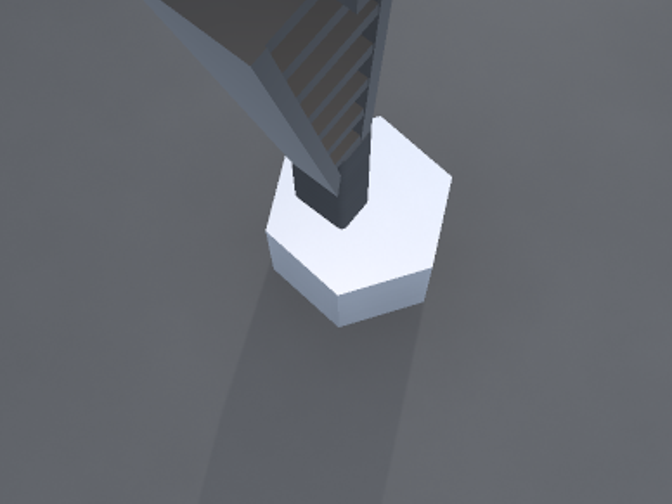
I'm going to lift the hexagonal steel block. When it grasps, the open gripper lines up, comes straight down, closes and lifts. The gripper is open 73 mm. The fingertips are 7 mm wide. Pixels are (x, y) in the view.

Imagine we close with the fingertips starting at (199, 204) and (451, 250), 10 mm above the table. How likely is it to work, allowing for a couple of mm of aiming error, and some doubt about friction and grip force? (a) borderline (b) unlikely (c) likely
c
